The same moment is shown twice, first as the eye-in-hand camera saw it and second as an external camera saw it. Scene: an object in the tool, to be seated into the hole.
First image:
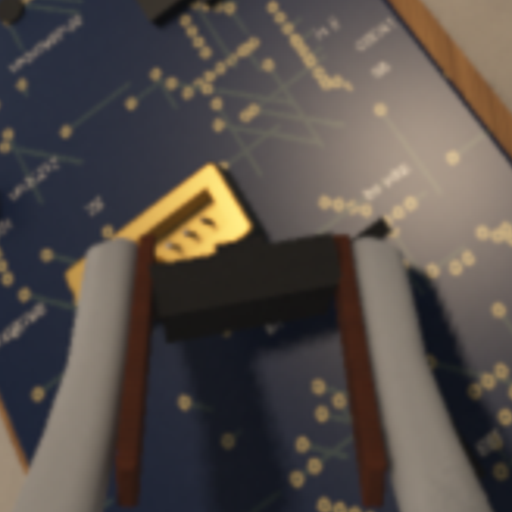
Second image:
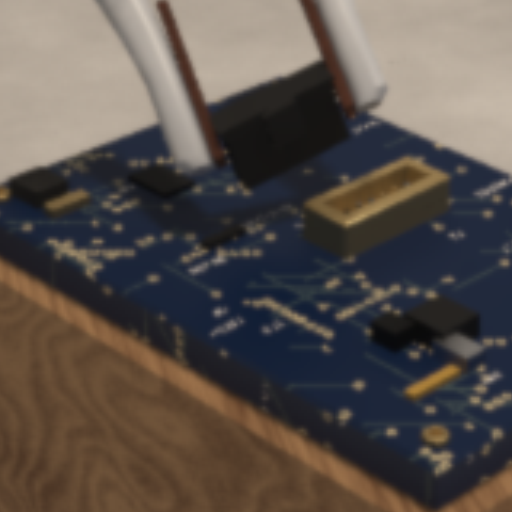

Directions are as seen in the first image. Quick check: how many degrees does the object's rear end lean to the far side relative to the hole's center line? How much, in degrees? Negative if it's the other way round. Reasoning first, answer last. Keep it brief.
Leading end at (243, 306)
10 mm back along its center line: (244, 285)
If it were straight, that would be at (219, 304)
The difference has a component of 20.7 px to the near side
At about 7.82 px/mm, that's 20.7 / 7.82 = 2.6 mm
Its rear end leans asin(2.6 / 10) = 15° that way, so its leading end points to the far side
Answer: -15
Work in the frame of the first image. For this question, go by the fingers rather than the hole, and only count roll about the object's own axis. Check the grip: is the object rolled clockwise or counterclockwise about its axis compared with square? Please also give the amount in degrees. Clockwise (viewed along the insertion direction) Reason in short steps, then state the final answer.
Across its leading end, its midline runs from (163, 321) to (322, 292)
Square in the fingers, that would run from (162, 306) to (324, 306)
So it's rolled about 10° counterclockwise
Answer: Counterclockwise, 10 degrees
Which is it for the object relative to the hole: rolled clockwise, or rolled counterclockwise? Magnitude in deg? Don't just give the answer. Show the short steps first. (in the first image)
Across its leading end, its midline runs from (163, 321) to (322, 292)
Matched to the hole, that would run from (173, 352) to (310, 263)
So it's rolled about 21° clockwise
Answer: Clockwise, 21 degrees
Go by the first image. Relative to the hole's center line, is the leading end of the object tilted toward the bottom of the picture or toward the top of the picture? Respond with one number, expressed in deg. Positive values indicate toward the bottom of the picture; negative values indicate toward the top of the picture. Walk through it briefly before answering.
Leading end at (243, 306)
10 mm back along its center line: (244, 285)
If it were straight, that would be at (219, 304)
The difference has a component of 22.7 px toward the top of the picture
At about 8.96 px/mm, that's 22.7 / 8.96 = 2.5 mm
Its rear end leans asin(2.5 / 10) = 14° that way, so its leading end points toward the bottom of the picture
Answer: 14
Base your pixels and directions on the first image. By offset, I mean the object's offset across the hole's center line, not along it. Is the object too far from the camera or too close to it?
Too close to the camera, by 14.8 mm.
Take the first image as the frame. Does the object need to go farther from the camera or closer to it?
Farther from the camera, by 14.8 mm.
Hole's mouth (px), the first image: (156, 251)
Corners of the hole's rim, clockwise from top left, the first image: (84, 278), (206, 185), (229, 223), (104, 318)
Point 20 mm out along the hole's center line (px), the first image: (98, 239)
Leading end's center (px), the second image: (293, 157)
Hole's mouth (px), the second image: (377, 188)
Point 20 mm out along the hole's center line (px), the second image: (378, 86)
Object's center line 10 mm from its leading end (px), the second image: (278, 117)
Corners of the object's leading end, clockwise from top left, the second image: (235, 176), (338, 123), (351, 139), (247, 193)
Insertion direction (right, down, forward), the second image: [-0.02, 0.93, 0.37]
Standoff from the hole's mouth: 3.9 mm
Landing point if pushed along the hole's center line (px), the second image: (293, 177)
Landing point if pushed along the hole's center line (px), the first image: (251, 307)
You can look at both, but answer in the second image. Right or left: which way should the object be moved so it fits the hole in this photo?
right
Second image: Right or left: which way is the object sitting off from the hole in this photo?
left
